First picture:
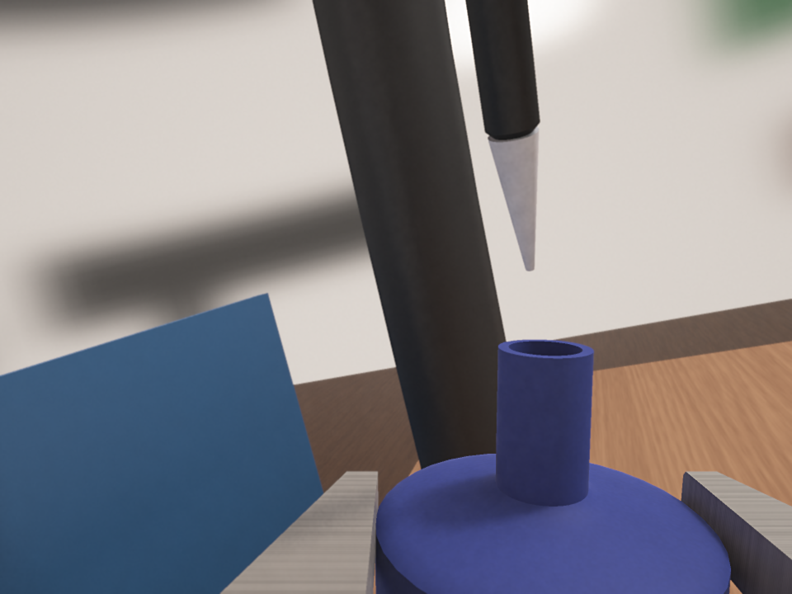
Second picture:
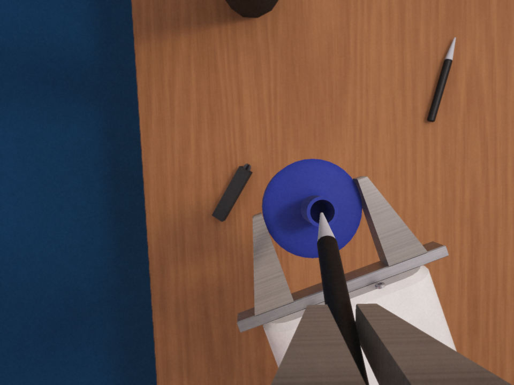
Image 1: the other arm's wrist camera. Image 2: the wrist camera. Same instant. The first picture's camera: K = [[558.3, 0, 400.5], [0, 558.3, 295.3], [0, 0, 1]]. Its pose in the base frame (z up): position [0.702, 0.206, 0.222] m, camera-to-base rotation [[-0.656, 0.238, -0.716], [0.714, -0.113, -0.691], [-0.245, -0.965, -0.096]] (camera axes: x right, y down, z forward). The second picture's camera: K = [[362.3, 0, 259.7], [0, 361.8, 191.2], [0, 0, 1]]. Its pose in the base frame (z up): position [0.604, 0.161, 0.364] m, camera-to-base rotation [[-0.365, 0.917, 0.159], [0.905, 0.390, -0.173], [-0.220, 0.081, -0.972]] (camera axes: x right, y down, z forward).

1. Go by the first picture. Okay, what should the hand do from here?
Tilt the held pipette's tail end 7 deg to the right and 25 deg away from the viewer, pivoting on its tip. Move the held pipette 2.5 mm to the right. Then push it straight in.
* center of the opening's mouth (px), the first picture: [545, 348]
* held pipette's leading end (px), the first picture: [530, 269]
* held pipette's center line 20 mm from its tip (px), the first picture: [513, 140]
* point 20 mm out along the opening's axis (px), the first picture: [548, 216]
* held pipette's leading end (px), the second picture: [321, 213]
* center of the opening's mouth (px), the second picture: [322, 211]
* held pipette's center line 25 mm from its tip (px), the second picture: [328, 249]
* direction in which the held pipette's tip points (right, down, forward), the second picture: [0.06, -0.44, 0.89]
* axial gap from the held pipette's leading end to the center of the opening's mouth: 12.1 mm
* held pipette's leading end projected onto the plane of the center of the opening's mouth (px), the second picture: [316, 212]
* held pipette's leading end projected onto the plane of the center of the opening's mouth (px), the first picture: [528, 346]
